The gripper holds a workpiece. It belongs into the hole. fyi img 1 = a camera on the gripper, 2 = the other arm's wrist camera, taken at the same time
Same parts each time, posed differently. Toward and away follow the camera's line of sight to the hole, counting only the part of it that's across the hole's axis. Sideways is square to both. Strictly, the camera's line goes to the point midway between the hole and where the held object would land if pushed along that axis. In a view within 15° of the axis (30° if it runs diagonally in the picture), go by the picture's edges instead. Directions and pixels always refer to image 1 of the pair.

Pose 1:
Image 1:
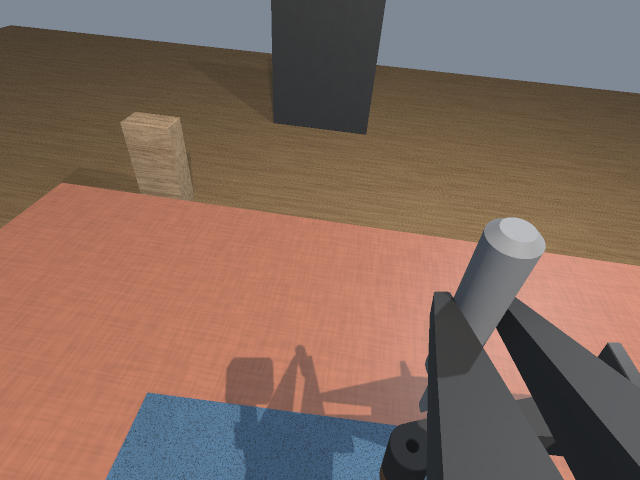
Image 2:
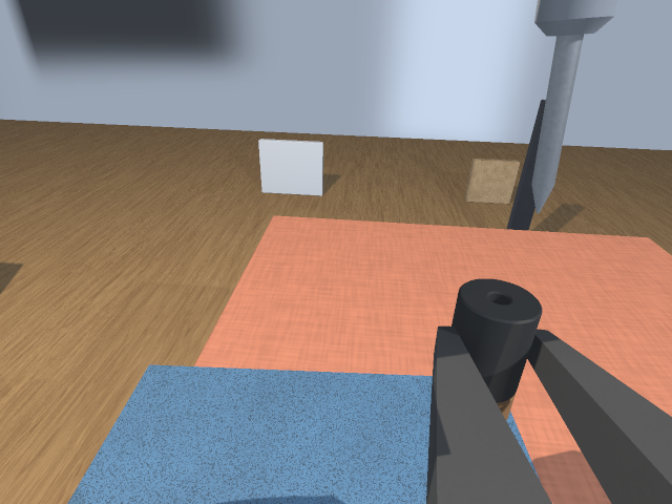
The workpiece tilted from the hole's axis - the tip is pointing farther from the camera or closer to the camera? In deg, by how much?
4.7 deg farther
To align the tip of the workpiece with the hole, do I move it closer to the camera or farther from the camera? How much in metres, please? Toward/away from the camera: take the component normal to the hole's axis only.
0.0027 m closer
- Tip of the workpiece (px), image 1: [420, 411]
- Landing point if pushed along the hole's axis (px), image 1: [411, 437]

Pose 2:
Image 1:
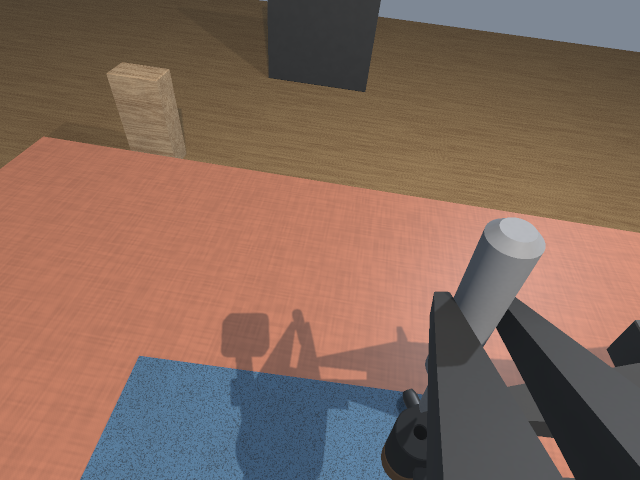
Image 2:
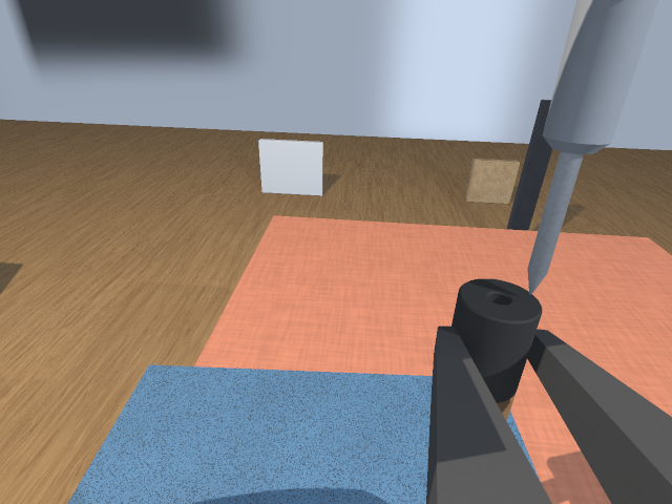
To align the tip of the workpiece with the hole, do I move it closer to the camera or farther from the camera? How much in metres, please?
0.0051 m closer
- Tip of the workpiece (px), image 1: [420, 411]
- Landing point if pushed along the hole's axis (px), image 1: [419, 413]

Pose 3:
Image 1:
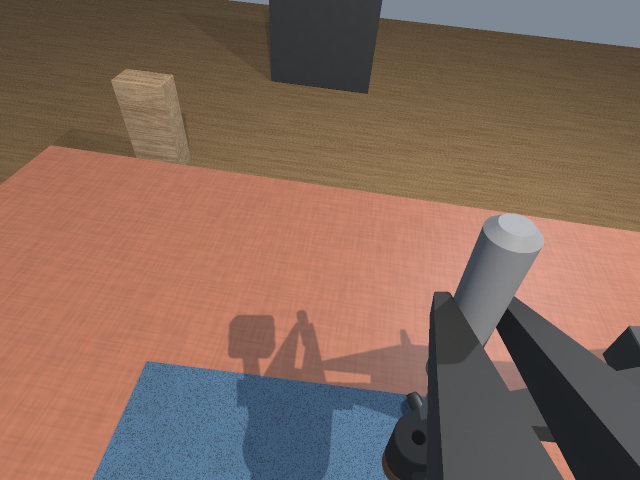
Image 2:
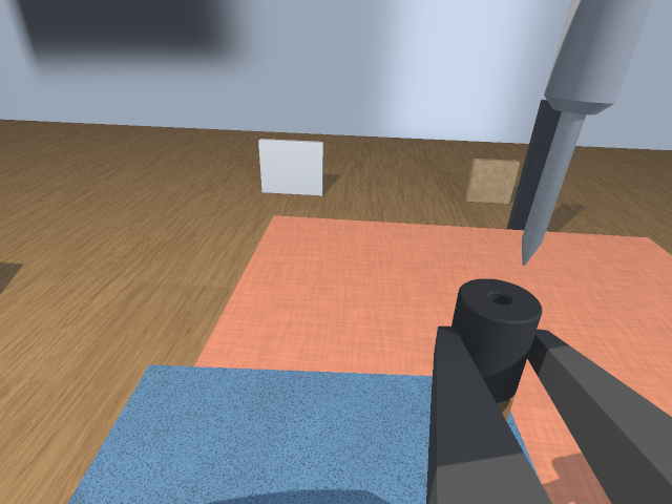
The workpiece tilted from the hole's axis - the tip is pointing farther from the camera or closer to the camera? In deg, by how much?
2.0 deg closer
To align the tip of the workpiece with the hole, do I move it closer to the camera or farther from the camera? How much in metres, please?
0.0025 m closer
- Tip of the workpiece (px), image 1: [421, 419]
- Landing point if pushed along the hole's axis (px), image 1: [417, 427]

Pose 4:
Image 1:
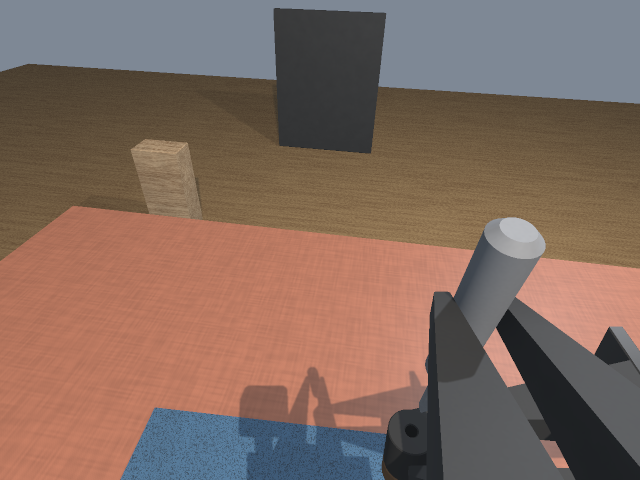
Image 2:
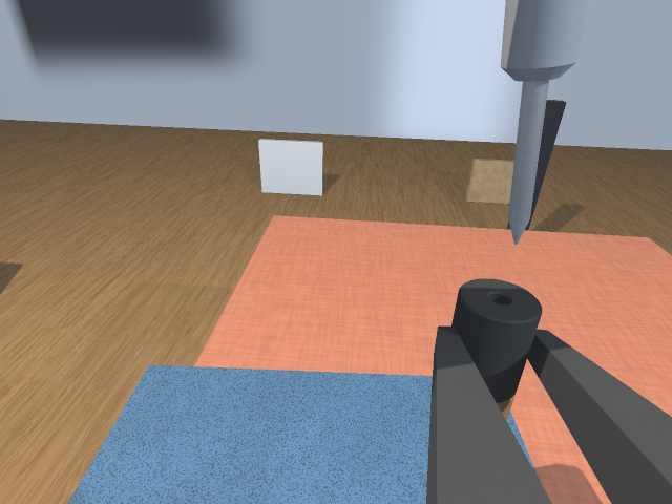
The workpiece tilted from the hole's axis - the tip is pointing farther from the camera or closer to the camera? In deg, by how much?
7.1 deg farther
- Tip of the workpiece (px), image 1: [420, 411]
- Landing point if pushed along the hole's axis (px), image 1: [415, 432]

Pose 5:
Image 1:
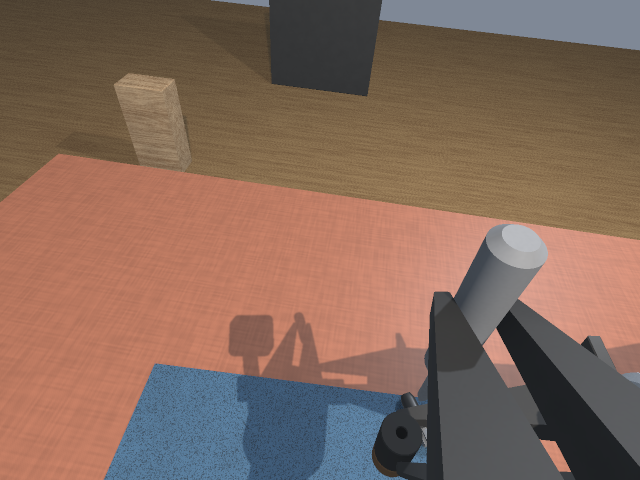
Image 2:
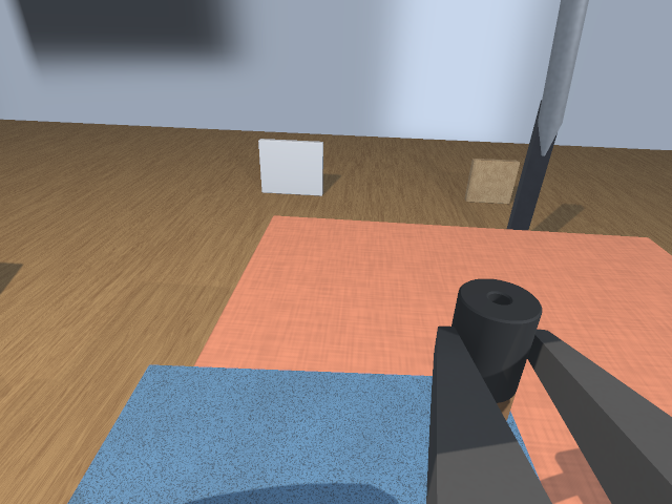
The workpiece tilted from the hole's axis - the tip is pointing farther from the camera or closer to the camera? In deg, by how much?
3.3 deg farther
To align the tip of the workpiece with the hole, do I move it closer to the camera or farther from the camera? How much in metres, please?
0.0010 m closer
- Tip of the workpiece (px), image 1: [419, 400]
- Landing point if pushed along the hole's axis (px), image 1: [404, 431]
